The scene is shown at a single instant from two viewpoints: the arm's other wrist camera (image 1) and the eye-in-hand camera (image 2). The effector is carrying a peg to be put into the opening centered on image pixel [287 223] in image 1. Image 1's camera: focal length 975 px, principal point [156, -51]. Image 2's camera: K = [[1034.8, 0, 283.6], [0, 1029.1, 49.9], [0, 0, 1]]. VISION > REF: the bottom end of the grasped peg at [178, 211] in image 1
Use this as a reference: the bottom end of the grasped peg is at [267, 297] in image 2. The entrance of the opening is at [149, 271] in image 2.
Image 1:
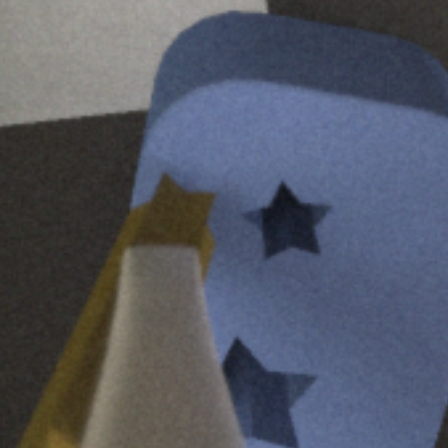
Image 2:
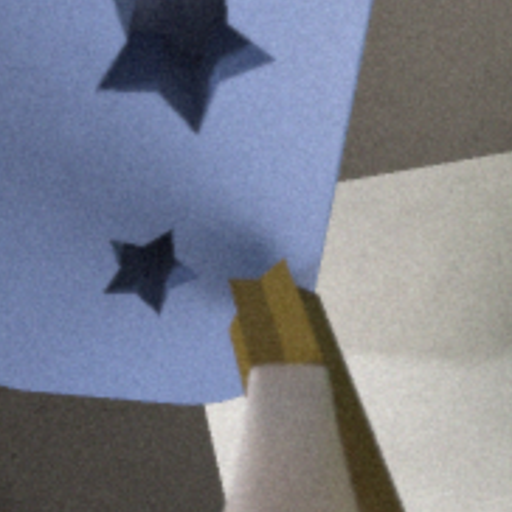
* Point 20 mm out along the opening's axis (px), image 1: [300, 341]
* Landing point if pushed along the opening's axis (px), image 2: [266, 285]
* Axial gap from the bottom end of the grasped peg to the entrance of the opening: 2.1 mm
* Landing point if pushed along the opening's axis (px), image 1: [179, 201]
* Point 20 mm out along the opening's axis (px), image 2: [137, 396]
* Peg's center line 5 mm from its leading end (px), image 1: [170, 234]

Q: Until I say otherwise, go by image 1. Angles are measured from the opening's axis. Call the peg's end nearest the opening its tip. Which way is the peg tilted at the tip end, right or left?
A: Right

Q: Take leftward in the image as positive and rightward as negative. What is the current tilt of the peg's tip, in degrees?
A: -7°

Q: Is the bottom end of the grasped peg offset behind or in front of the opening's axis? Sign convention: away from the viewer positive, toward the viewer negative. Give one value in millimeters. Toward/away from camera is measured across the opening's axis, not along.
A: -2.6

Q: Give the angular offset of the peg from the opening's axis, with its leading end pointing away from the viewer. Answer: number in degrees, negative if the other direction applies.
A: 3

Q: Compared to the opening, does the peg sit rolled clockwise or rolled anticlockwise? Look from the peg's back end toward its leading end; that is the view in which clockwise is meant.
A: Anticlockwise

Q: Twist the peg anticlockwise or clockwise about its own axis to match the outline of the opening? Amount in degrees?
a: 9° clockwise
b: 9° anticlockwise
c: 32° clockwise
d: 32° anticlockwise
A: a

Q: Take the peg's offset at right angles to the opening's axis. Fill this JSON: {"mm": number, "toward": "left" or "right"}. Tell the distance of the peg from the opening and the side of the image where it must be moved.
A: {"mm": 12.0, "toward": "right"}

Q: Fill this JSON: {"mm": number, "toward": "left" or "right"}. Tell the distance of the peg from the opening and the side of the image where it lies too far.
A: {"mm": 12.0, "toward": "left"}
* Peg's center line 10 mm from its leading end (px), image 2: [287, 359]
